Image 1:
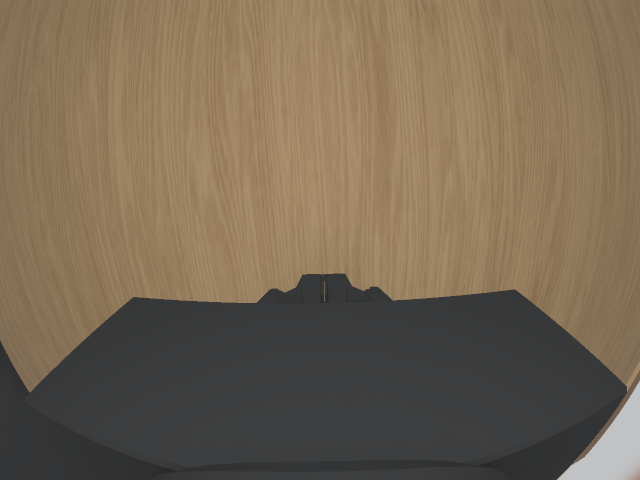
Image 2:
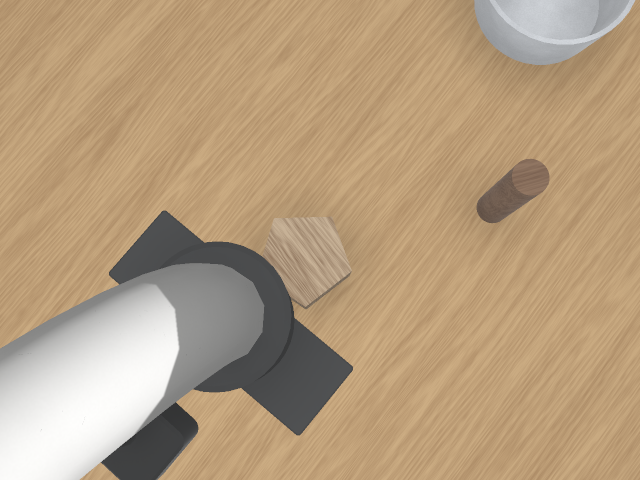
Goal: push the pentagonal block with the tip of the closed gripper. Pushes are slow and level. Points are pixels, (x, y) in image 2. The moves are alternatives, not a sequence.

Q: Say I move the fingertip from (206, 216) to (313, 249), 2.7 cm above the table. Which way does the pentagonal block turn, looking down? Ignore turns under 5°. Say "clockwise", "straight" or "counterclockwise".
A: clockwise

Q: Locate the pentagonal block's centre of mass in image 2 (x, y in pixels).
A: (304, 260)

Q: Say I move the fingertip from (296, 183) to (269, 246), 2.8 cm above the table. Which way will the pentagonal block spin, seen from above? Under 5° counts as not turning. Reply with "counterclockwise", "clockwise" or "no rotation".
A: counterclockwise

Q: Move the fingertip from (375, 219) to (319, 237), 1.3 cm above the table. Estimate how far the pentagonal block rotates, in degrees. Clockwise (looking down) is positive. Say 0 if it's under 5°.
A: -26
